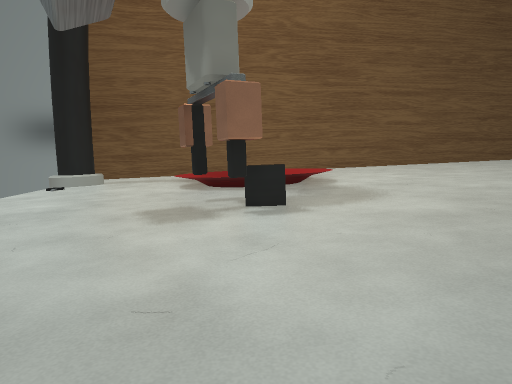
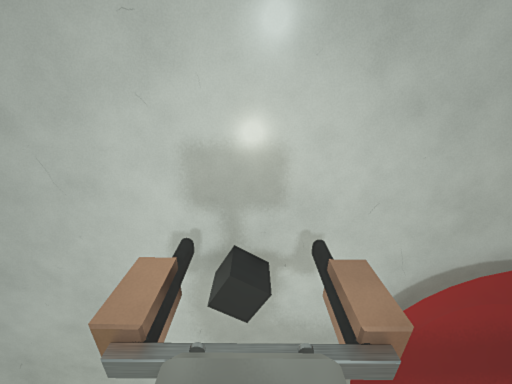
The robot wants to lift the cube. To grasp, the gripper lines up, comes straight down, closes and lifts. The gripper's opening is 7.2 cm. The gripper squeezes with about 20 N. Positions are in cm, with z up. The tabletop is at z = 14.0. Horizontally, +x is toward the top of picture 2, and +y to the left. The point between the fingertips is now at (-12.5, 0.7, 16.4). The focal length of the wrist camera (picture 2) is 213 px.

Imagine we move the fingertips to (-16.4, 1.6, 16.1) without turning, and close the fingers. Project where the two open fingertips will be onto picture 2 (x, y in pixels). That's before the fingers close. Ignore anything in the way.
(189, 288) and (291, 289)

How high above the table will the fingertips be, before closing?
2.1 cm

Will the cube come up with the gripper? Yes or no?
Yes
